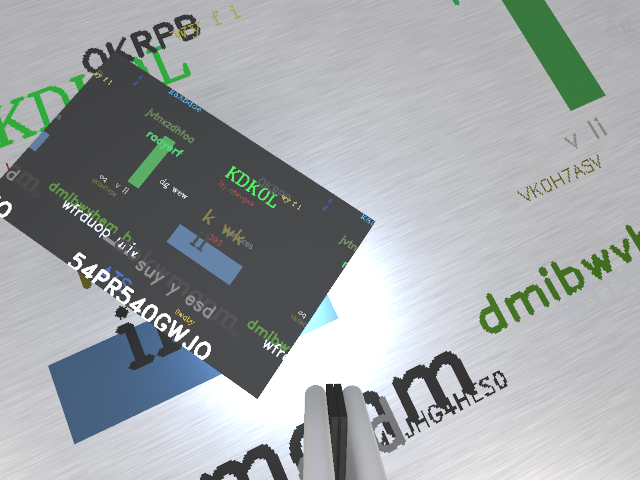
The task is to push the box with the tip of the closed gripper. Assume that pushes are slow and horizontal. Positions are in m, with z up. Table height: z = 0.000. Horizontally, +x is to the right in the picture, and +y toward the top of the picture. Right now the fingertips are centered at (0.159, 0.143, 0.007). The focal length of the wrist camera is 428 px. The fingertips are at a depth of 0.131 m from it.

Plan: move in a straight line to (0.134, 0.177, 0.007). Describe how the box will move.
It slides along with almost no turn.

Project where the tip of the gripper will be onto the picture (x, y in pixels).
(256, 307)

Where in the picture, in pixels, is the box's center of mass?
(196, 227)

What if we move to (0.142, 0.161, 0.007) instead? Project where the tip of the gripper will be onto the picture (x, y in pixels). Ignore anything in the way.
(278, 359)
